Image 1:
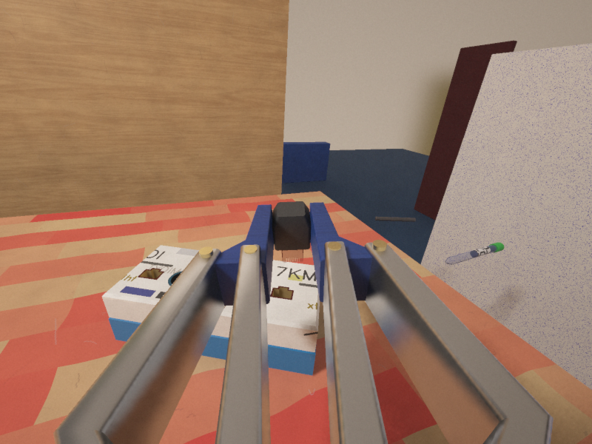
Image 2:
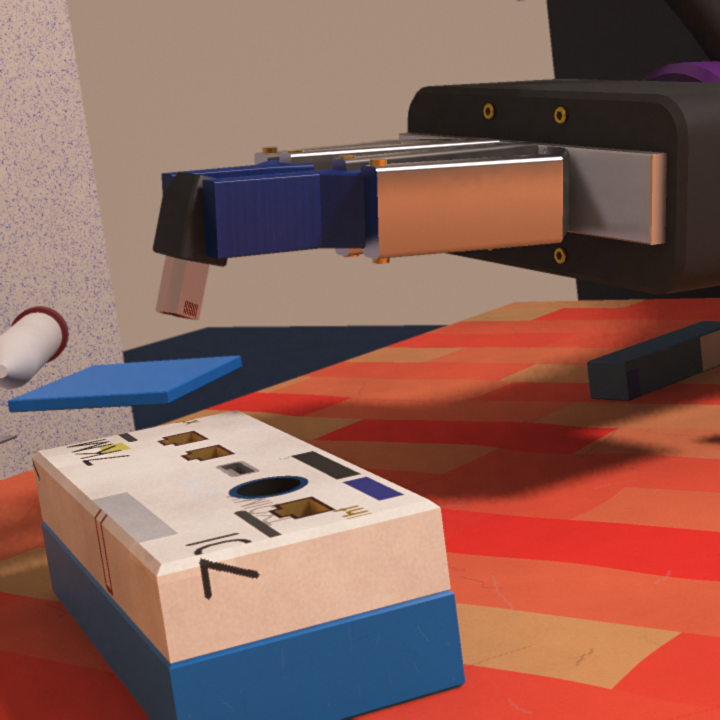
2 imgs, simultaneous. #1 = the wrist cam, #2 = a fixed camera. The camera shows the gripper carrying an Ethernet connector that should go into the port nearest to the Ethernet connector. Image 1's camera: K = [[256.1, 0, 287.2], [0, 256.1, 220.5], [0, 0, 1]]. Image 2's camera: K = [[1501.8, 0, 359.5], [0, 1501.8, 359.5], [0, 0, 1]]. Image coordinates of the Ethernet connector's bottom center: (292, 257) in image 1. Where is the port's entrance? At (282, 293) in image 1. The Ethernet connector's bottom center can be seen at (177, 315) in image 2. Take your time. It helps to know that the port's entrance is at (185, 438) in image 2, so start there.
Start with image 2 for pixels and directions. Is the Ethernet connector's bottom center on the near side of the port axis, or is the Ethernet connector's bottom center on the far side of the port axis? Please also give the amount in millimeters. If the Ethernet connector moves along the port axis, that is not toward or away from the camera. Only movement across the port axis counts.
far side, 6.5 mm
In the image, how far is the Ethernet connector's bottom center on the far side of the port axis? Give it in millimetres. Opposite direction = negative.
6.5
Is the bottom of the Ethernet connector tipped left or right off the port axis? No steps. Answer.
left
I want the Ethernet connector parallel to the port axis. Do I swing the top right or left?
left
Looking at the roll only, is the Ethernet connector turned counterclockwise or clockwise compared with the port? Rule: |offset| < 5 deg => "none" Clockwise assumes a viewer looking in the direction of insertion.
counterclockwise
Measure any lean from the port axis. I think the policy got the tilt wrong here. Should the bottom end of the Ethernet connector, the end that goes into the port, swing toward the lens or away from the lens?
away
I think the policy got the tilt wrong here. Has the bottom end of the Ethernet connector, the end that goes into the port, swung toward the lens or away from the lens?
toward
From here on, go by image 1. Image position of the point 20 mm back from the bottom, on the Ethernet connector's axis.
(291, 233)
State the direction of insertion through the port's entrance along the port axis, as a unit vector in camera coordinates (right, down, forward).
[-0.05, 0.90, 0.44]
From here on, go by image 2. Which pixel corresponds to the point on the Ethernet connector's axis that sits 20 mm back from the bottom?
(192, 240)
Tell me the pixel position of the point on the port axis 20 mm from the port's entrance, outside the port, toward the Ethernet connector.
(173, 363)
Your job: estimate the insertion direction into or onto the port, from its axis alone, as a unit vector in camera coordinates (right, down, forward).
[0.13, 0.98, 0.17]
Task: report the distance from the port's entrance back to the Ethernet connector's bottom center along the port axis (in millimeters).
31.5 mm
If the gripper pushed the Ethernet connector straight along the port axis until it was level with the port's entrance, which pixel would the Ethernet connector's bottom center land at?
(195, 431)
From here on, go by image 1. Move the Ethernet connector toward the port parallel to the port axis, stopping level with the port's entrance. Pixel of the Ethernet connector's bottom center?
(289, 299)
